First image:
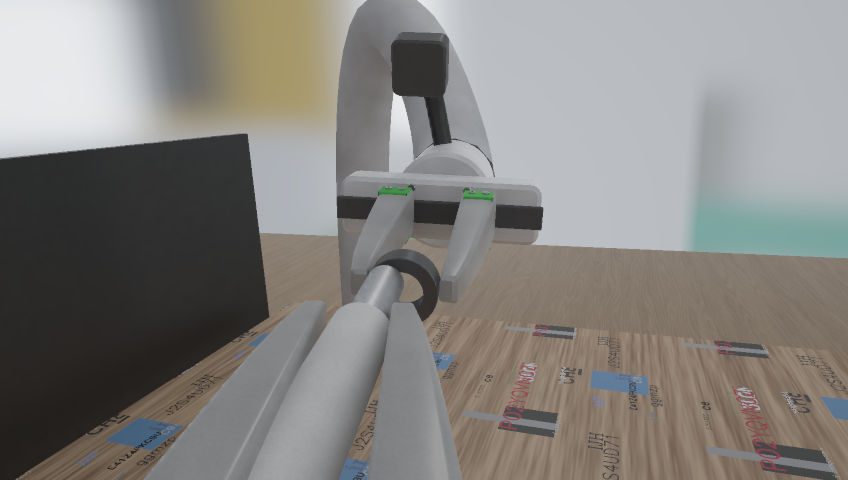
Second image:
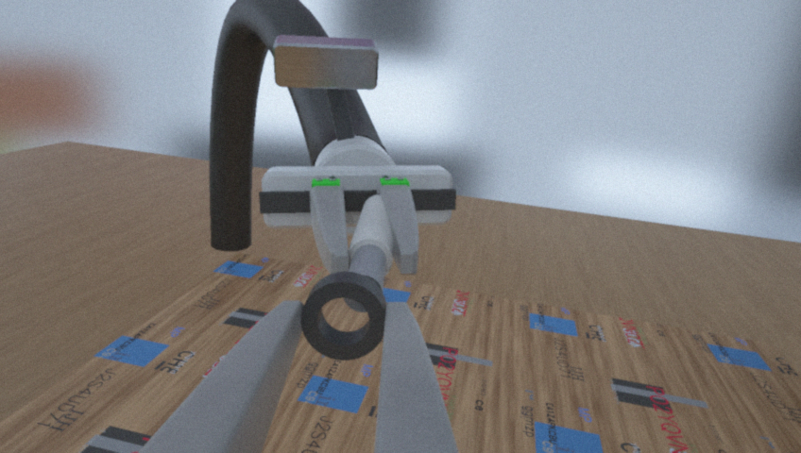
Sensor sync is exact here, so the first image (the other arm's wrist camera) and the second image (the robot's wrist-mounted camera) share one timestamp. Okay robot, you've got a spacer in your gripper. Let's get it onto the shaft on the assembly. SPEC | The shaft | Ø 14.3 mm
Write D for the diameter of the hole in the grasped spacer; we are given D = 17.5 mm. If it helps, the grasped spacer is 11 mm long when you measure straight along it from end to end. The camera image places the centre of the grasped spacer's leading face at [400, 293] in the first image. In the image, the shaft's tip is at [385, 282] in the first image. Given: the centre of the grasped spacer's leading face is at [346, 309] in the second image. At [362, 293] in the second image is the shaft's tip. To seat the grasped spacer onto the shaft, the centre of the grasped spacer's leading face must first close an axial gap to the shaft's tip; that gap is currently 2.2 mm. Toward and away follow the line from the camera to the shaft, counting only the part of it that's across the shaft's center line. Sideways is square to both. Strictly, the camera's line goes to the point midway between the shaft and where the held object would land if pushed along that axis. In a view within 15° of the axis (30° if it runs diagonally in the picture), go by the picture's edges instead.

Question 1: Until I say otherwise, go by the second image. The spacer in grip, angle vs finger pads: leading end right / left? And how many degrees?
0 degrees
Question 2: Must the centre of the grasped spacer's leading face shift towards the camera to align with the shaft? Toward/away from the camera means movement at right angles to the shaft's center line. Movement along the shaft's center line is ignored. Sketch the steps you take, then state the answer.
The second image: leading end at [346, 309], shaft at [362, 293]
The first image: leading end at [400, 293], shaft at [385, 282]
Let g be the gap along the axis, d the offset away from the second image's camera, and s the offset to the right in the second image
s ≈ -4.2 mm
In the second image it looks 6.4 mm out along the axis: 0.39 g + 0.92 d + 0.03 s = 6.4
In the first image it looks -1.1 mm out along the axis: 0.44 g - 0.71 d - 0.55 s = -1.1
Solving: g = 2.2 mm, d = 6.2 mm
Final answer: Yes
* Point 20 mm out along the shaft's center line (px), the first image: [395, 263]
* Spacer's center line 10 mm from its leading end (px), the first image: [405, 283]
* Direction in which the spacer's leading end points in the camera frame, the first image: [-0.13, 0.32, -0.94]
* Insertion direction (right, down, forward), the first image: [-0.13, 0.32, -0.94]
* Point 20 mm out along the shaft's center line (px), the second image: [357, 317]
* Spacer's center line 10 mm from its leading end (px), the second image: [343, 321]
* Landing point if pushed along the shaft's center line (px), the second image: [347, 306]
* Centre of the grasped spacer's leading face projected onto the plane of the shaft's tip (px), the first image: [399, 295]
